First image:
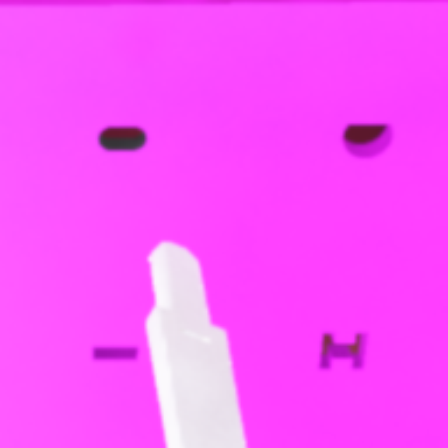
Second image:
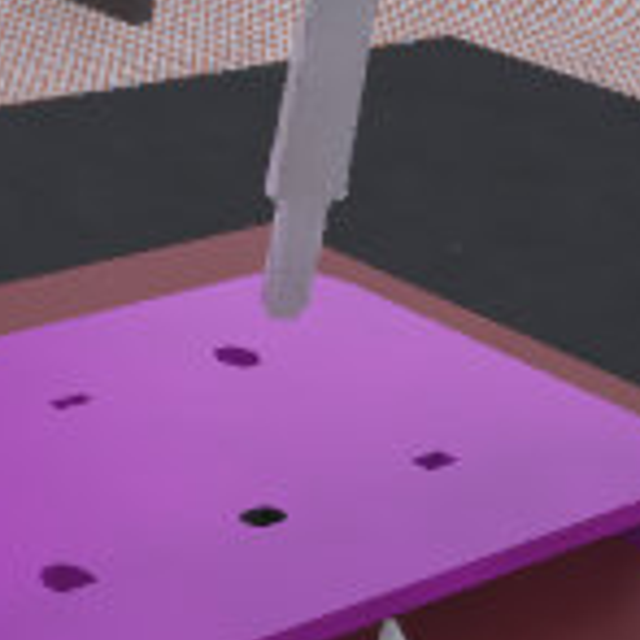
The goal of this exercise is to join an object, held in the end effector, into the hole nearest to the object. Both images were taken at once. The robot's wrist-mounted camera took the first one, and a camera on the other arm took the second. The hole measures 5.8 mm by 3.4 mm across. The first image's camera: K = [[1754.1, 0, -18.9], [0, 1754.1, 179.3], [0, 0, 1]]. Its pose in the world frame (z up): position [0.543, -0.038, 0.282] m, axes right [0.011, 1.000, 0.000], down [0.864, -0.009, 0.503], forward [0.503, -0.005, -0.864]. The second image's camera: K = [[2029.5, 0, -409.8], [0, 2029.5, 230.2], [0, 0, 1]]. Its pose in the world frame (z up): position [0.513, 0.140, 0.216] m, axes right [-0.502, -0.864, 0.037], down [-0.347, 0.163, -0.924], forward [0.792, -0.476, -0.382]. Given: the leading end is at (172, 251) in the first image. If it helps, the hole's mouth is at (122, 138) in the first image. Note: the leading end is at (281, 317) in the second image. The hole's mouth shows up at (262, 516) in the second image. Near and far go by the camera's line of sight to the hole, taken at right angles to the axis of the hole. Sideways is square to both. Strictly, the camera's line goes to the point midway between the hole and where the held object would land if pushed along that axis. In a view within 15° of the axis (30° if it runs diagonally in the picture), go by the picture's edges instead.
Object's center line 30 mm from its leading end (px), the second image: (333, 37)

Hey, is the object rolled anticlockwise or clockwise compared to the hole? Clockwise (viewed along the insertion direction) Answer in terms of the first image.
Clockwise

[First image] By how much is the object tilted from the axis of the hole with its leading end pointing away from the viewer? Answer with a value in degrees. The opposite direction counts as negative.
0.0
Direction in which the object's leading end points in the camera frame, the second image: [-0.04, 0.92, 0.38]
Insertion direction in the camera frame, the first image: [0.00, -0.50, 0.86]
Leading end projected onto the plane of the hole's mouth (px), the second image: (243, 525)
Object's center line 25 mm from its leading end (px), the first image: (198, 401)
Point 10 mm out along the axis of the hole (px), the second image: (278, 435)
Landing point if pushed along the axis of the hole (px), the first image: (152, 135)
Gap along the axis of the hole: 24.7 mm
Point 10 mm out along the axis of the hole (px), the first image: (128, 182)
